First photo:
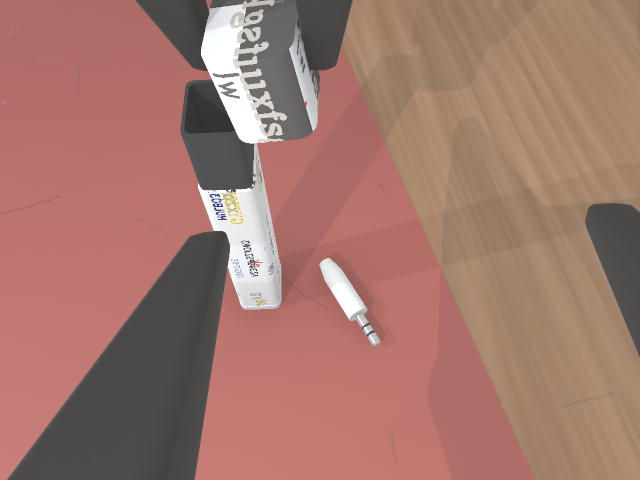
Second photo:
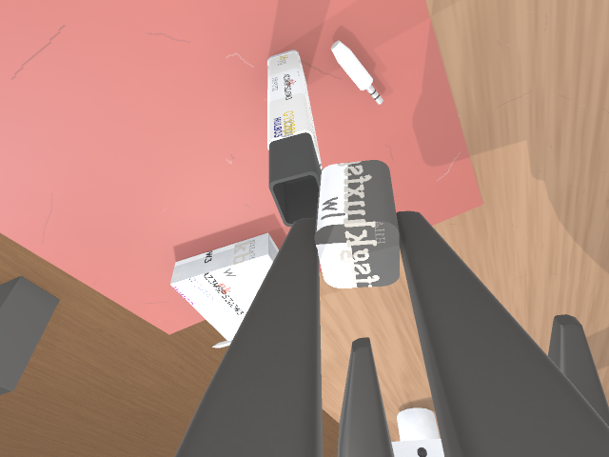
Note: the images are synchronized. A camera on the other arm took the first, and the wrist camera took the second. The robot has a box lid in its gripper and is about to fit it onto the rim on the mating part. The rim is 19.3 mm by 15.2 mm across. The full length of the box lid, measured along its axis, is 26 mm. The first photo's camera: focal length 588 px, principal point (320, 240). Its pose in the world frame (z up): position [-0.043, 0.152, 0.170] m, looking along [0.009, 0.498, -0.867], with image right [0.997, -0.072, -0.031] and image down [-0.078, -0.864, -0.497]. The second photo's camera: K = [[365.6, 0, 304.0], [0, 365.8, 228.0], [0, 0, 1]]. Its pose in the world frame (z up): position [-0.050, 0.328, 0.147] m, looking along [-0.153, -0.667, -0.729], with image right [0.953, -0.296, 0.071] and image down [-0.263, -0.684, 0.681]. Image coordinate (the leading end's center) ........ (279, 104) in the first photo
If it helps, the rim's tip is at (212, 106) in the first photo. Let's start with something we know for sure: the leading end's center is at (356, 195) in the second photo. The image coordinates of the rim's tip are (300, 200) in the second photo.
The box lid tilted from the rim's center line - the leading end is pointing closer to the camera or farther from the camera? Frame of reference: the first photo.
Closer
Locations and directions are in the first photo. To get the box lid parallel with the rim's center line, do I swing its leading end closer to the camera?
No
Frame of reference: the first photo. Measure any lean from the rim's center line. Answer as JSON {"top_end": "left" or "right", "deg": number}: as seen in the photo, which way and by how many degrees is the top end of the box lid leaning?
{"top_end": "left", "deg": 8}
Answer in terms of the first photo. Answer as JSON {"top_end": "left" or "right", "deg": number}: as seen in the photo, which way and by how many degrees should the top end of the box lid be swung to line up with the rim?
{"top_end": "right", "deg": 8}
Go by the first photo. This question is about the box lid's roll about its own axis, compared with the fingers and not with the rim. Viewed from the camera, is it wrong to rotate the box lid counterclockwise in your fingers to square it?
Yes
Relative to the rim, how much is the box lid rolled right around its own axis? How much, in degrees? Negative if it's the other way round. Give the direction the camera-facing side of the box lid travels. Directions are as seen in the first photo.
-4
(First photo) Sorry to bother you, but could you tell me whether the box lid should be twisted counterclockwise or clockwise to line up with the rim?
Counterclockwise
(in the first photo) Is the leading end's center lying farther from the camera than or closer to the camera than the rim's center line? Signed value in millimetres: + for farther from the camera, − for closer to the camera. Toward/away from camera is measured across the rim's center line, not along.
-4.9
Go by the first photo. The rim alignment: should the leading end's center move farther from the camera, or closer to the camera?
Farther
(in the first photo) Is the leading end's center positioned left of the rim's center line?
No
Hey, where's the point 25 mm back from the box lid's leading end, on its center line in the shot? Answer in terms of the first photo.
(251, 23)
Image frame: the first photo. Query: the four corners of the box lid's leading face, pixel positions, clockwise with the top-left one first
(246, 74), (321, 65), (316, 138), (235, 145)
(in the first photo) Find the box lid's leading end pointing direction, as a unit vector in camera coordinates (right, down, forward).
[0.18, 0.51, 0.84]
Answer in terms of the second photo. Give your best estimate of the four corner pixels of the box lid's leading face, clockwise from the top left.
(317, 165), (389, 157), (391, 221), (329, 226)
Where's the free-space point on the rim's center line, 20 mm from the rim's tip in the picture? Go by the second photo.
(304, 247)
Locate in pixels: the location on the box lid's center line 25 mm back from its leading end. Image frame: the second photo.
(358, 256)
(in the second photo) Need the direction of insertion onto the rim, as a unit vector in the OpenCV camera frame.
[-0.07, -0.68, 0.73]
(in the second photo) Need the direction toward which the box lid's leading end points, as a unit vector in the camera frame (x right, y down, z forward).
[0.08, -0.69, 0.72]
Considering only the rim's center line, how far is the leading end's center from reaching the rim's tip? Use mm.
1.7 mm
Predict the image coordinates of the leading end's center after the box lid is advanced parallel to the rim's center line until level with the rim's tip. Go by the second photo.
(355, 191)
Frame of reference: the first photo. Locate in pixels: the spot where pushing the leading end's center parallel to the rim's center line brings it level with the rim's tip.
(280, 109)
